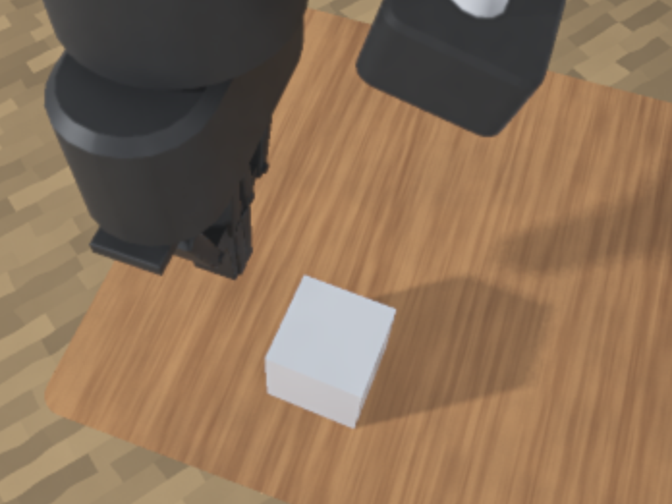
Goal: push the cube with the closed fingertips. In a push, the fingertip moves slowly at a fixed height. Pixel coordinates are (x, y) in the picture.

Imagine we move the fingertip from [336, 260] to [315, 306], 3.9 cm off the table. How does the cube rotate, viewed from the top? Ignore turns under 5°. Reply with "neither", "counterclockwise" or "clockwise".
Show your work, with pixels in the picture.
In the picture, it goes mostly down.
The center of mass is at [329, 352]. Projected to the push's height, it's at [330, 340].
The push's line passes left of the center of mass.
Pushing down, left of the center of mass, turns it counterclockwise.
Answer: counterclockwise
